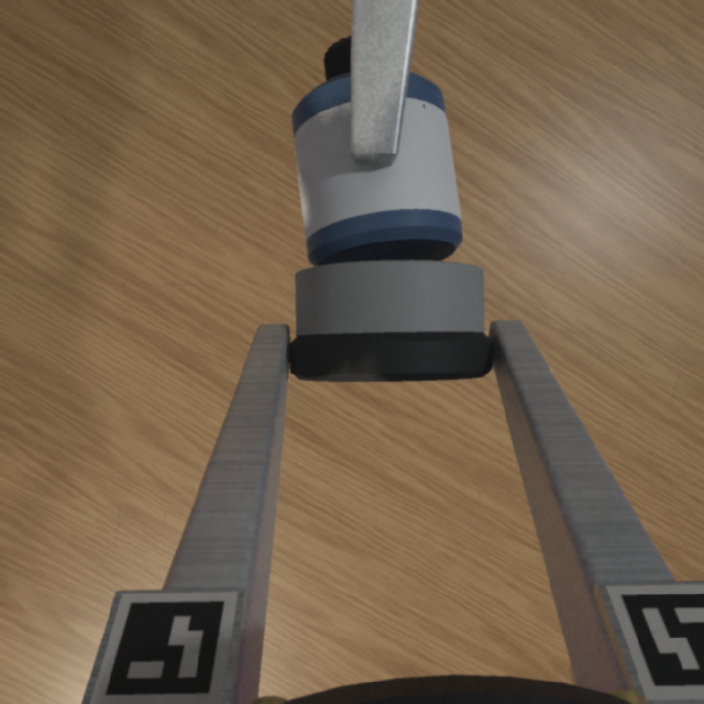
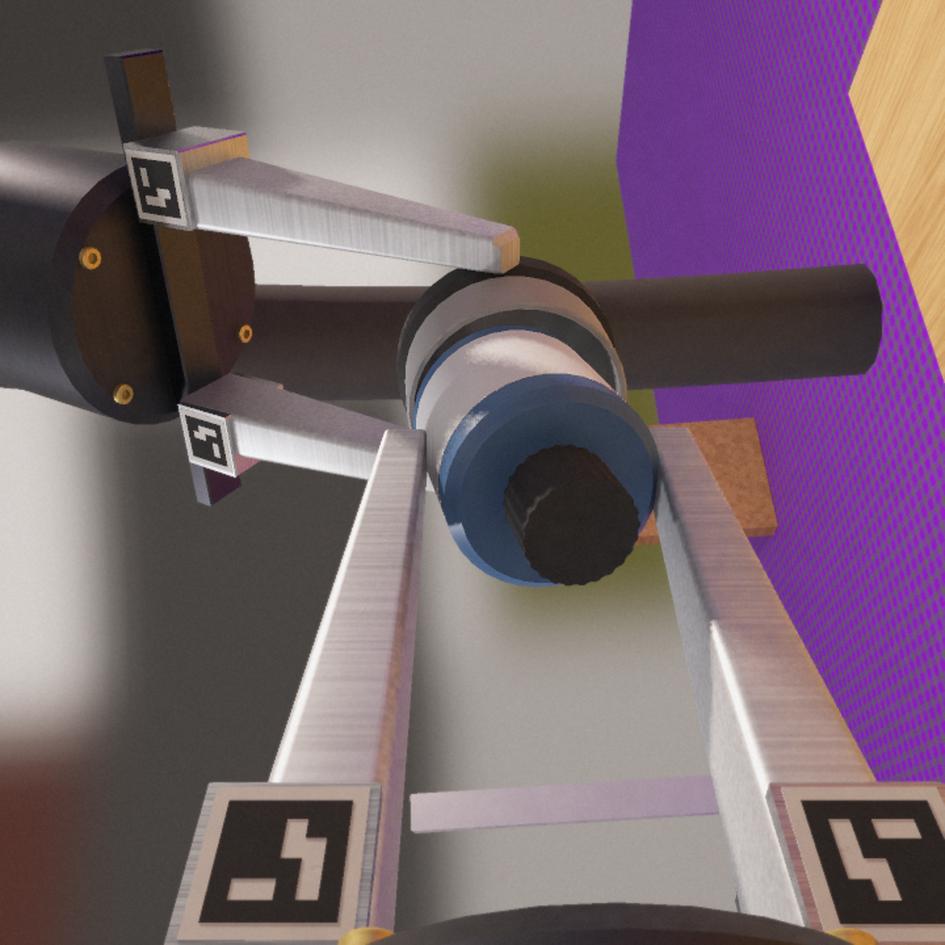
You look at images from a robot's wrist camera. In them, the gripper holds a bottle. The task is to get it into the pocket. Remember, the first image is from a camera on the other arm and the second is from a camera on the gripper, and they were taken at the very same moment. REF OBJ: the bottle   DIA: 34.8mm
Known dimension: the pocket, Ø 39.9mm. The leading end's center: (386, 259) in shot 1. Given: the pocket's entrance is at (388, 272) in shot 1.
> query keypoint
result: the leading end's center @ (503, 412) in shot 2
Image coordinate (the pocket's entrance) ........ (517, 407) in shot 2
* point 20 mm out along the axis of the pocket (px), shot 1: (387, 184)
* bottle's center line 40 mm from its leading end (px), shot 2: (564, 506)
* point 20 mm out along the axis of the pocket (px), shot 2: (532, 460)
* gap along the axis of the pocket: 2.5 mm
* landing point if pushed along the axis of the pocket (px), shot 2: (501, 405)
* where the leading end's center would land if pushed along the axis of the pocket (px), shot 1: (386, 270)

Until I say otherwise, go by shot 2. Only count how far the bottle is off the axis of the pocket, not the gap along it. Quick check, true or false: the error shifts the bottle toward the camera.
True

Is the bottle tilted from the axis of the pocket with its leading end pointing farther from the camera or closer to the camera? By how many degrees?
farther, 4°

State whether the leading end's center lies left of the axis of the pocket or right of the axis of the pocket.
left

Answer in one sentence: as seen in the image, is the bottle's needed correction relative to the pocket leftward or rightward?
Its needed correction is rightward.

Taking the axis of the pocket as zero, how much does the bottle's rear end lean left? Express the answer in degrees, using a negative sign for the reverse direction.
-8

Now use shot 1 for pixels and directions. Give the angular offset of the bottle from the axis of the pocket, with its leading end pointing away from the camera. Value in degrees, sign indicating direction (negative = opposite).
-6

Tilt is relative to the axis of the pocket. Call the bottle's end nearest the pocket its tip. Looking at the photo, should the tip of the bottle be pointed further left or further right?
It should be pointed further left.
